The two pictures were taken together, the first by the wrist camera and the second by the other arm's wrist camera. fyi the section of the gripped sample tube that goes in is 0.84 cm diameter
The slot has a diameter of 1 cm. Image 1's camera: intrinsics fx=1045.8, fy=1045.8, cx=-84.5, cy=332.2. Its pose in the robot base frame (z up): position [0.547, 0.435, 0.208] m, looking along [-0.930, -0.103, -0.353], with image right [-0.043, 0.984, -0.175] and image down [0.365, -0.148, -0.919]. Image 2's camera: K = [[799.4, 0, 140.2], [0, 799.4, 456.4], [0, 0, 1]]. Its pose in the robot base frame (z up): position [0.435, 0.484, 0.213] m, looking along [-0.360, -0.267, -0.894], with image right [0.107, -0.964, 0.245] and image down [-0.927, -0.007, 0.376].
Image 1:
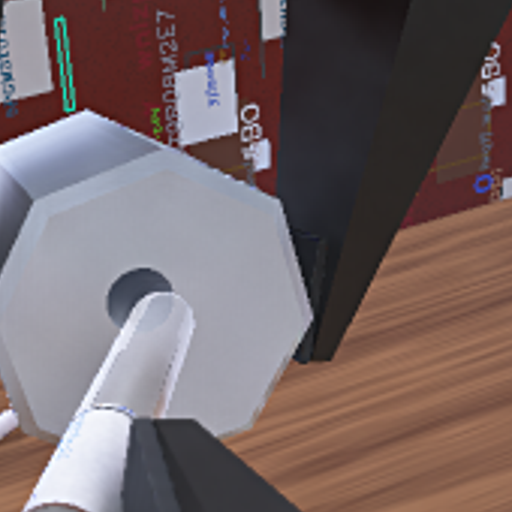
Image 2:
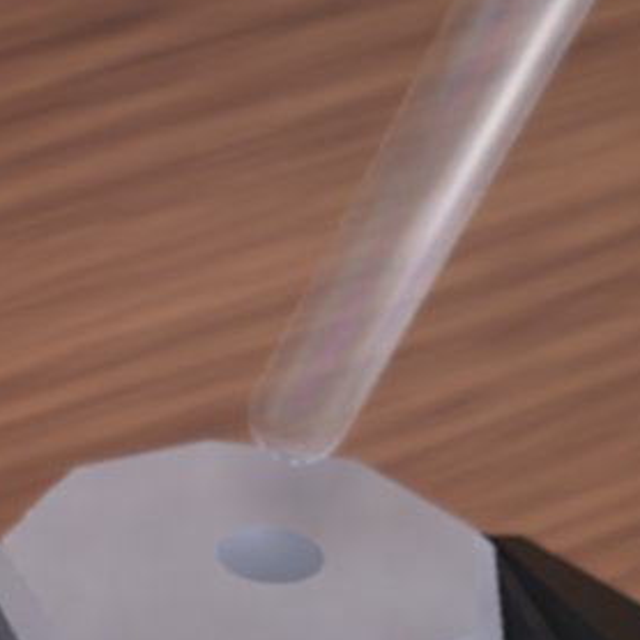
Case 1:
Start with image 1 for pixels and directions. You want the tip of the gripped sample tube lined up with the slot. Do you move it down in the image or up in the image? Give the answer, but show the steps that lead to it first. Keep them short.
Leading end at [165, 314], slot at [140, 301]
Gap along the axis ≈ 10.7 mm
Pushed straight in, it lands at [143, 292]
Its miss has a component of 8.9 px up in the image
Scale that way ≈ 6.56 px/mm
Offset = 8.9 / 6.56 = 1.4 mm
Answer: Down

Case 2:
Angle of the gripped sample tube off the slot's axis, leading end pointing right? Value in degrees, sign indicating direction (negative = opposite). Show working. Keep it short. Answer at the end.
Leading end at [165, 314]
50 mm back along its center line: [97, 468]
If it were straight, that would be at [328, 477]
The difference has a component of 214.6 px left
At about 10.54 px/mm, that's 214.6 / 10.54 = 20.4 mm
Its back end leans asin(20.4 / 50) = 24° that way, so its leading end points right
Answer: 24

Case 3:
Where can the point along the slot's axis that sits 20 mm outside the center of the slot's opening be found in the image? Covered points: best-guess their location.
[183, 345]

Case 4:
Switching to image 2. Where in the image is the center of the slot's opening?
[269, 553]

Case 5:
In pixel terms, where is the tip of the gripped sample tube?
[275, 455]

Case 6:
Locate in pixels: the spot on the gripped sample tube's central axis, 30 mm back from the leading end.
[464, 107]

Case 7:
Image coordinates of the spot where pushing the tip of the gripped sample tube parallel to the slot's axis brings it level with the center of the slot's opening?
[268, 561]
